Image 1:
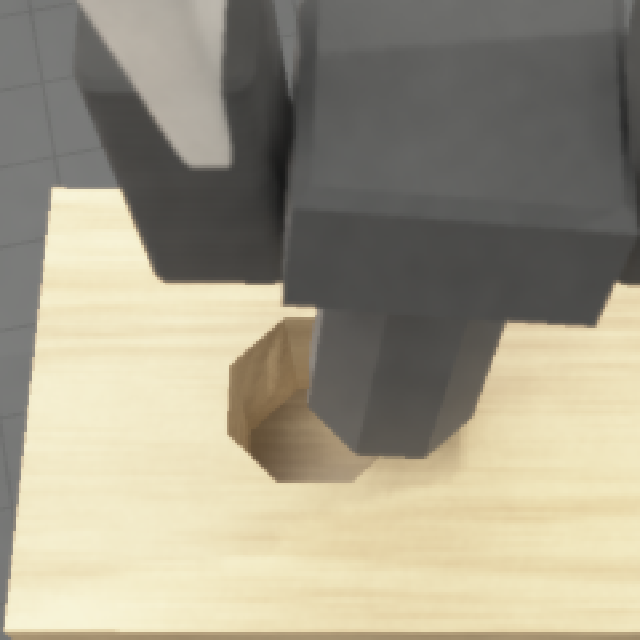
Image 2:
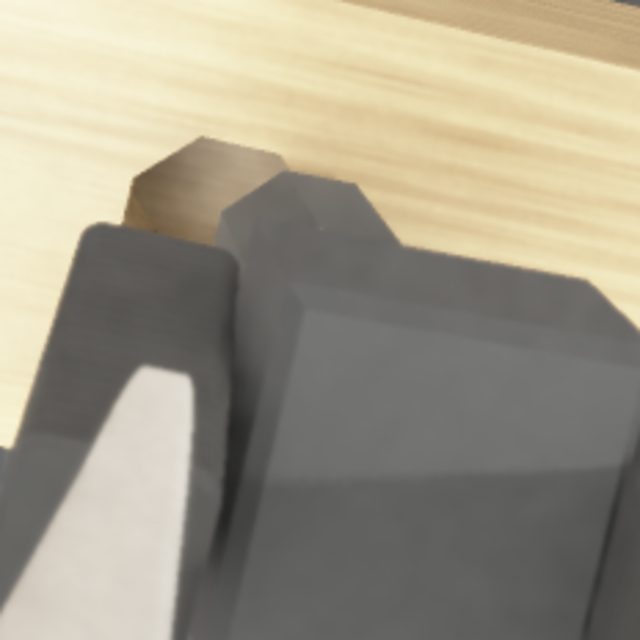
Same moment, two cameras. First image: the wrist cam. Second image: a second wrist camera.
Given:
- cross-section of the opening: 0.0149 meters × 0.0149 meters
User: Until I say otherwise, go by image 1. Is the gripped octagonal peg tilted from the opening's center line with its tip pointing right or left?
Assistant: Left
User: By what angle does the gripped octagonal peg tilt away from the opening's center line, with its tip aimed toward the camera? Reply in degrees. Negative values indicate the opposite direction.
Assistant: 3
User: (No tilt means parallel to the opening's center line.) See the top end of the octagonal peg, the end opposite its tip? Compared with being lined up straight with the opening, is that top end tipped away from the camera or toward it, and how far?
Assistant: Away from the camera, 3 degrees.
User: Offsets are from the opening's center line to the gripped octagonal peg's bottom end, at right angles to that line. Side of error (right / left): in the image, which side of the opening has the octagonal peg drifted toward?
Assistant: Right
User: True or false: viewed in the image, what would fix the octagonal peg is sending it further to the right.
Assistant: False
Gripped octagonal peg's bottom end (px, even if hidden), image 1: [390, 386]
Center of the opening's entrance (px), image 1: [317, 398]
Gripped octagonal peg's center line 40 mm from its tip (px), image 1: [461, 101]
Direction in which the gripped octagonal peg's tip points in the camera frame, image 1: [-0.16, 0.45, 0.88]
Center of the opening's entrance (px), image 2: [218, 237]
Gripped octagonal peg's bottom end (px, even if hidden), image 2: [298, 261]
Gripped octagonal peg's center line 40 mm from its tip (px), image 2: [422, 486]
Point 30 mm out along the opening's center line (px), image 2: [202, 402]
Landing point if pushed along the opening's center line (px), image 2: [298, 252]
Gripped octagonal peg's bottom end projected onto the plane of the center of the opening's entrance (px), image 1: [391, 395]
